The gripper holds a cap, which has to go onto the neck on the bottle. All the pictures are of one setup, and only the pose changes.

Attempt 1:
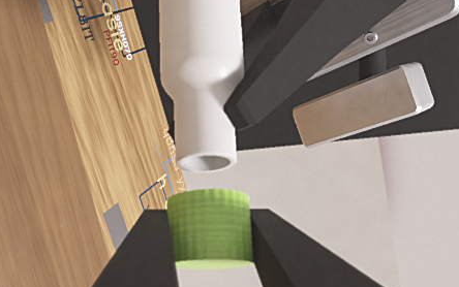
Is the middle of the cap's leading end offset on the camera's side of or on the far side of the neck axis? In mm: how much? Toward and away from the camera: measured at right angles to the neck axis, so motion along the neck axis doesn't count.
0 mm
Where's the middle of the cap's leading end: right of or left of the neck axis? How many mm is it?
0 mm
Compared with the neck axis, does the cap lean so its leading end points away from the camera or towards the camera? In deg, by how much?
0 degrees
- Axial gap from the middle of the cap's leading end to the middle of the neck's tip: 10 mm

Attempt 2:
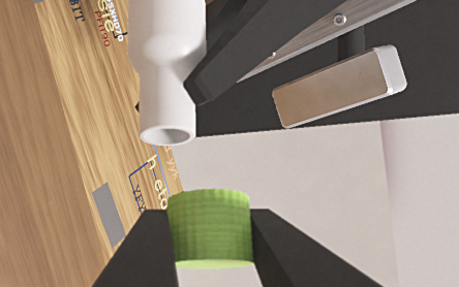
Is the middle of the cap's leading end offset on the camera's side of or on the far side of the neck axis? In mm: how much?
Camera's side, 5 mm
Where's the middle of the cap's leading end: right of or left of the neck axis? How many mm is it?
Right, 11 mm
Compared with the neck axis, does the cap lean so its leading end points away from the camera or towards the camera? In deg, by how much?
Away, 2 degrees
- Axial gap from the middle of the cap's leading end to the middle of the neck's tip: 21 mm

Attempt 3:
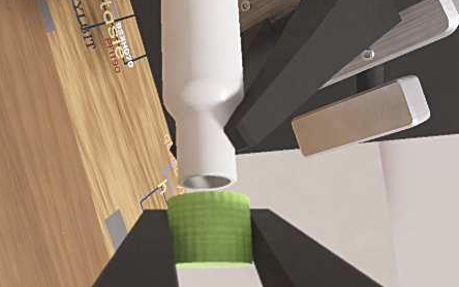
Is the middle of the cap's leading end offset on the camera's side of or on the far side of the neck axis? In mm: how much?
Camera's side, 6 mm
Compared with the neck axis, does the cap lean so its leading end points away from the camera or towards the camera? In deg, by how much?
Towards, 2 degrees
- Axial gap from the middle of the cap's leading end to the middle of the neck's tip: 7 mm

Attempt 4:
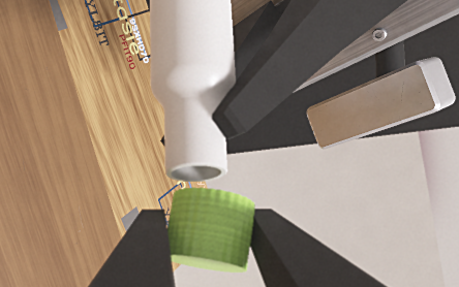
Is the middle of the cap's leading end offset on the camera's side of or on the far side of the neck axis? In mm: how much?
Far side, 2 mm
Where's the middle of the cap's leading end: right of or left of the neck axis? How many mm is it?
Right, 4 mm
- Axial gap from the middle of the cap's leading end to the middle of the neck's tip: 7 mm

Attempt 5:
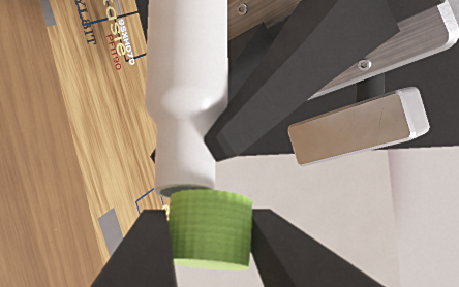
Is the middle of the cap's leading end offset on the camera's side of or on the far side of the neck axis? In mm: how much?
Camera's side, 1 mm
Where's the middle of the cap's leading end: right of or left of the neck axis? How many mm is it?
Right, 7 mm
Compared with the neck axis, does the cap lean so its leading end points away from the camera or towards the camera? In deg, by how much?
0 degrees
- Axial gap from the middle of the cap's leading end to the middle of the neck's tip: 2 mm

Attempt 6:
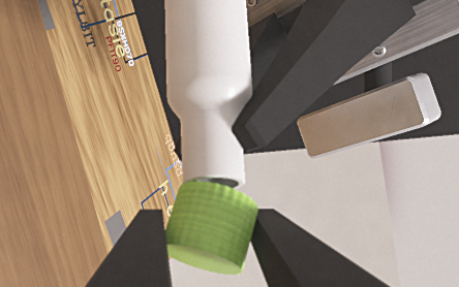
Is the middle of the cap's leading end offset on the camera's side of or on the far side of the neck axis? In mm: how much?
Far side, 1 mm
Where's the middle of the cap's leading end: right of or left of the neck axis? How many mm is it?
Right, 1 mm
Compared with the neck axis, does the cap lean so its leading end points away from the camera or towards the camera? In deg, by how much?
Away, 7 degrees
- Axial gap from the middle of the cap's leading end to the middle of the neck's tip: 4 mm

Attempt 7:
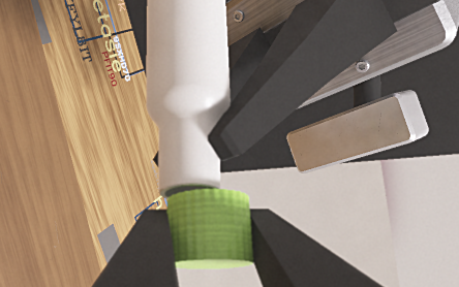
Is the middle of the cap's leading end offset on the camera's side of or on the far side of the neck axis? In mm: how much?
Far side, 1 mm
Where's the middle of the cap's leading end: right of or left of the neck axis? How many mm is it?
Right, 5 mm
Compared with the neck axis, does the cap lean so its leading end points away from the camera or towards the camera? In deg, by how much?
Towards, 2 degrees
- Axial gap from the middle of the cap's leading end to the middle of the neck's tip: 2 mm

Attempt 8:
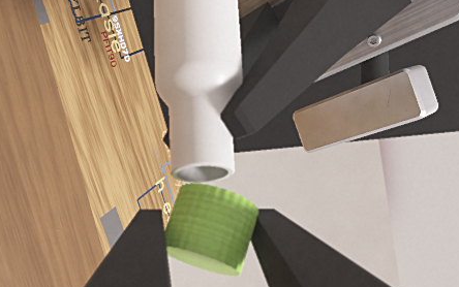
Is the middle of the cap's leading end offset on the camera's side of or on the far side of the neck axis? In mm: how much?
Far side, 6 mm
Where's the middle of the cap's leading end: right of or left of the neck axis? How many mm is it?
Right, 4 mm
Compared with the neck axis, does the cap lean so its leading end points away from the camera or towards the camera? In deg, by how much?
Away, 4 degrees
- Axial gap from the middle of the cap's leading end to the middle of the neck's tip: 6 mm
